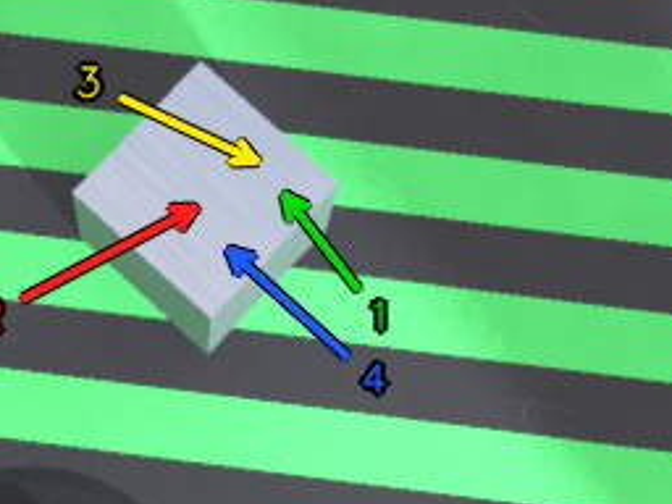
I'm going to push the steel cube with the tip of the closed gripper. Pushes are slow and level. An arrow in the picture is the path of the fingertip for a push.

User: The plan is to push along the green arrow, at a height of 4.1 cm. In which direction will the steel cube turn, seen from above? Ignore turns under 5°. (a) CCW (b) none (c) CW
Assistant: a

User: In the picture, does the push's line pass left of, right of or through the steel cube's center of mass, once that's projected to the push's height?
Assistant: Right of it

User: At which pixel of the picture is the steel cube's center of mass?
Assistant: (204, 212)

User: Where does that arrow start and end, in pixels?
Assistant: From (357, 287) to (285, 195)
